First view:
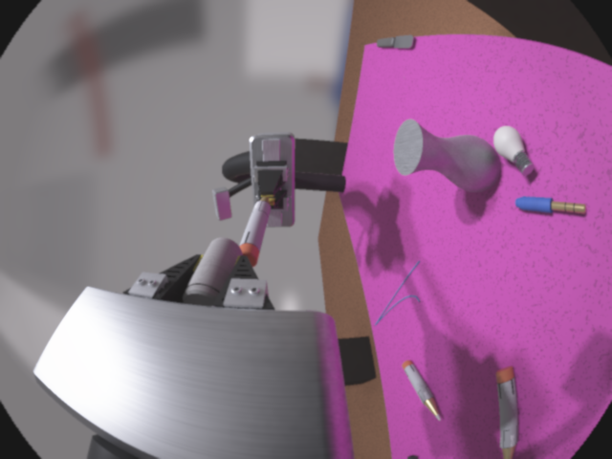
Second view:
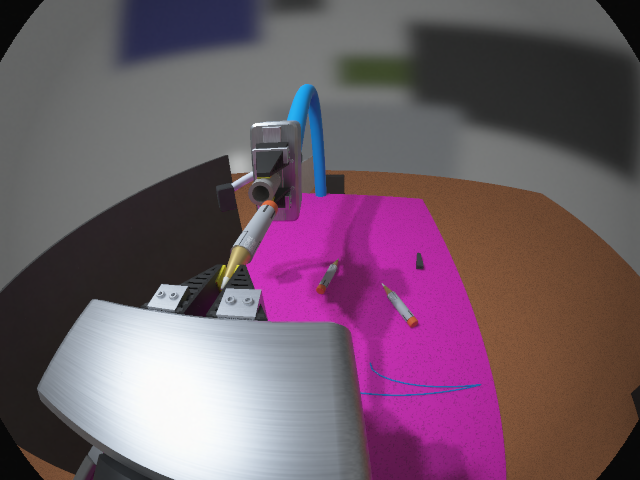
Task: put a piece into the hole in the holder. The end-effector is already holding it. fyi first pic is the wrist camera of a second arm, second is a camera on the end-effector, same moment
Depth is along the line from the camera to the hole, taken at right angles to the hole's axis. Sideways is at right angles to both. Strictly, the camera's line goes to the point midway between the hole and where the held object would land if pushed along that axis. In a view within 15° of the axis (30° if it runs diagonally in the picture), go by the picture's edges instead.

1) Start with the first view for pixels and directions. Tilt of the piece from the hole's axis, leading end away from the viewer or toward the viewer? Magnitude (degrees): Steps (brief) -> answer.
Leading end at [246, 261]
50 mm back along its center line: [258, 221]
If it were straight, that would be at [256, 226]
The difference has a component of 4.9 px toward the viewer
At about 0.97 px/mm, that's 4.9 / 0.97 = 5.1 mm
Its rear end leans asin(5.1 / 50) = 6° that way, so its leading end points away from the viewer
Answer: Away, 6°
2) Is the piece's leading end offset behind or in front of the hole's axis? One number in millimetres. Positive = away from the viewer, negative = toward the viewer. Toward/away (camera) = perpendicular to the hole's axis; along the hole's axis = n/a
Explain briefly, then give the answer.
The first view: leading end at [246, 261], hole at [225, 252]
The second view: leading end at [270, 207], hole at [260, 194]
Let g be the gap along the axis, d the offset away from the first view's camera, and s the offset to the right in the first view
s ≈ 15.9 mm
In the first view it looks 0.6 mm out along the axis: 0.65 g - 0.76 d + 0.06 s = 0.6
In the second view it looks 14.8 mm across the axis (right is positive): 0.46 d + 0.89 s = 14.8
Solving: g = 1.1 mm, d = 1.4 mm
Answer: +1.4
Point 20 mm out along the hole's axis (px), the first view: [232, 237]
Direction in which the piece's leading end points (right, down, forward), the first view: [0.00, 0.58, -0.81]
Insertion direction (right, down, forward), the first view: [0.04, 0.50, -0.87]
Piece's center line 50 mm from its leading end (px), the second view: [252, 235]
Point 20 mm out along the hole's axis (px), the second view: [255, 202]
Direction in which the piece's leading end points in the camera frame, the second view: [0.09, -0.54, 0.83]
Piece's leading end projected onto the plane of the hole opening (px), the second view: [270, 207]
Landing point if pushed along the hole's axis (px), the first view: [245, 262]
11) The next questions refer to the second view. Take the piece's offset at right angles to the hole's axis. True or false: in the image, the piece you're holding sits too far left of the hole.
False
